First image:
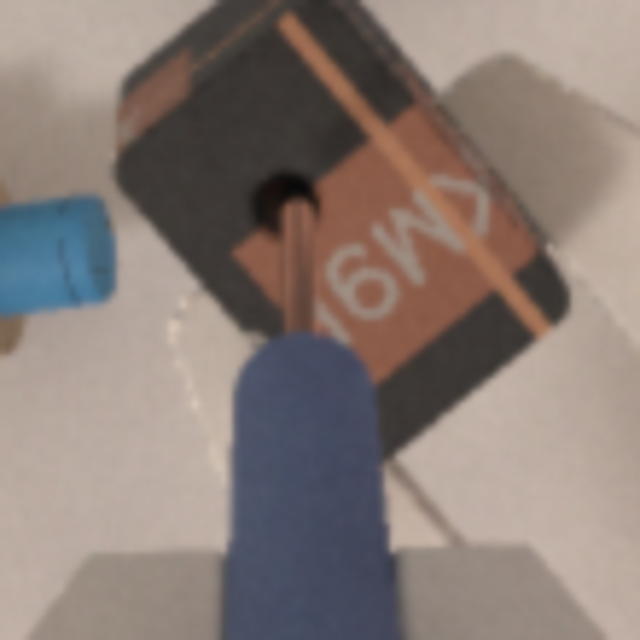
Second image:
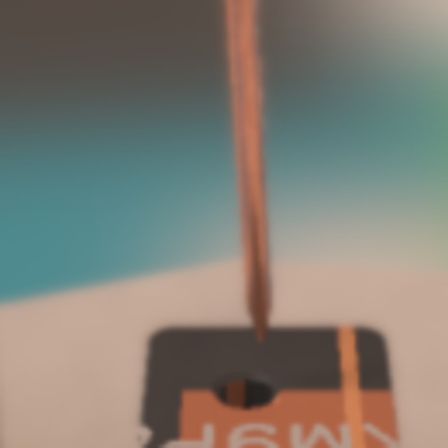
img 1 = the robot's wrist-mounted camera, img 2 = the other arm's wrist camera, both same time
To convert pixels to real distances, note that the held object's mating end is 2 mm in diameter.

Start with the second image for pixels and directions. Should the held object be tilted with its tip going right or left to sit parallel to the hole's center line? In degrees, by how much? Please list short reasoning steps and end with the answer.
Tip at [261, 341]
20 mm back along its center line: [246, 96]
If it were straight, that would be at [262, 93]
The difference has a component of 15.6 px left
At about 14.38 px/mm, that's 15.6 / 14.38 = 1.1 mm
Its tail end leans asin(1.1 / 20) = 3° that way, so its tip points right
So: Left, 3°
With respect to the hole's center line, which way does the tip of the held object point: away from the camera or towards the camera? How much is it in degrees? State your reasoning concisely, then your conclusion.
If it were straight, the held object would be seen about 60° from end-on
It's seen about 59° from end-on
Its tail end leans 60 - 59 = 1° towards the camera, so its tip points away from the camera
So: Away, 1°
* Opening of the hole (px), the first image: [286, 206]
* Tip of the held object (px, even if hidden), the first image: [296, 202]
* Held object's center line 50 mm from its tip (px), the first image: [306, 465]
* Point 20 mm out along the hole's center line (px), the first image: [298, 278]
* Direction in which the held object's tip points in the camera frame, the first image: [-0.05, -0.19, 0.98]
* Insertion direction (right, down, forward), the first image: [-0.08, -0.14, 0.99]
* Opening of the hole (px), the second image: [246, 390]
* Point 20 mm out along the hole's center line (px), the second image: [246, 148]
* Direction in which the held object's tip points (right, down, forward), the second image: [0.03, 0.87, 0.49]
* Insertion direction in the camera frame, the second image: [-0.02, 0.88, 0.48]
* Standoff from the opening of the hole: 4.0 mm
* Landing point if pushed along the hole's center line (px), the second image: [261, 386]
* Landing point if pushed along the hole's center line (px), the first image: [294, 189]
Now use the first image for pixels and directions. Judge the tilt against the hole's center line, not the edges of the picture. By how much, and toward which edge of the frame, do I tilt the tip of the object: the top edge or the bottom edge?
3° toward the bottom edge
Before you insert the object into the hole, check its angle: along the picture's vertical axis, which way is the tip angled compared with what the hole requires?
Up
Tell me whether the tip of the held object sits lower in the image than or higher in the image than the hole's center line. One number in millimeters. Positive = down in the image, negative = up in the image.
-1.1
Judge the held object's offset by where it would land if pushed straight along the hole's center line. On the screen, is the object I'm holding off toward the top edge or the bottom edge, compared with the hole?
top
